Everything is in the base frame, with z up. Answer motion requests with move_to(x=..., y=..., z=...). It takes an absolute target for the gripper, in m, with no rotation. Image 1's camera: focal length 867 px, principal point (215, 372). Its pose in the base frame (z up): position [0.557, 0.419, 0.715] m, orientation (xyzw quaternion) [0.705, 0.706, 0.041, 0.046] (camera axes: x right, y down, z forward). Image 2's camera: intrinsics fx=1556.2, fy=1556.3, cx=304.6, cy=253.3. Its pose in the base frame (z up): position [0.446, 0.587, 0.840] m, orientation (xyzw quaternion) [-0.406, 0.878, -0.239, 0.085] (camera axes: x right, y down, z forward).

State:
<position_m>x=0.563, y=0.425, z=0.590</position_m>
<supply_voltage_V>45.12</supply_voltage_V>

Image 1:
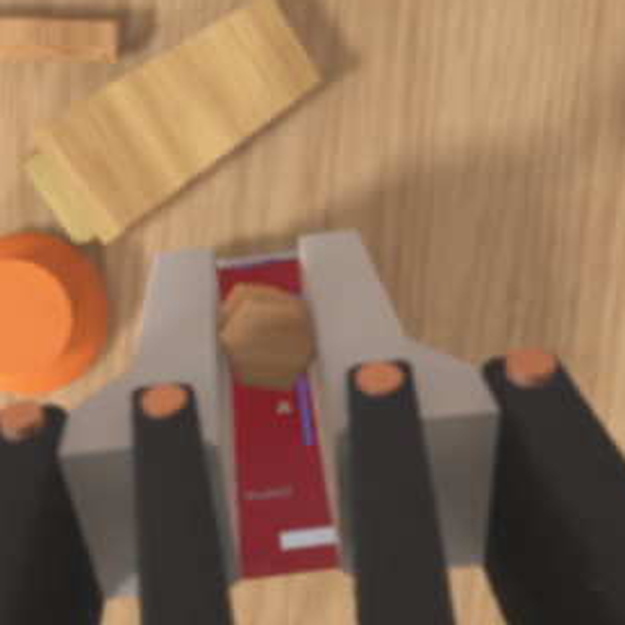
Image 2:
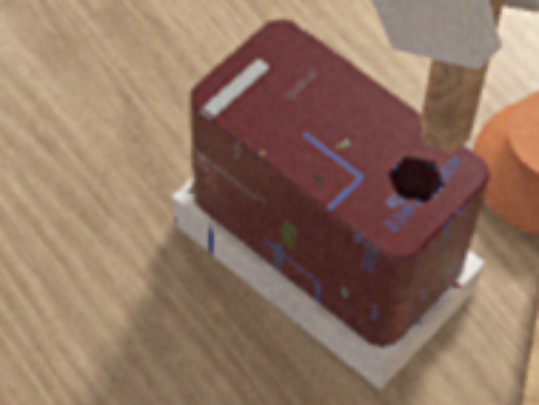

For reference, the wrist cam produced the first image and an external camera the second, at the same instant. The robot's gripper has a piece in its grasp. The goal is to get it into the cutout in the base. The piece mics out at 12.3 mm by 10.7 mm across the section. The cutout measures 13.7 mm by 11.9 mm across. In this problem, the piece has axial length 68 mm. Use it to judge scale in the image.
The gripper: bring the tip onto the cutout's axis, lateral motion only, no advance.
move_to(x=0.567, y=0.427, z=0.590)
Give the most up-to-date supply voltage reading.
45.12 V
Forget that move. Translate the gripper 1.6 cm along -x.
move_to(x=0.547, y=0.425, z=0.590)
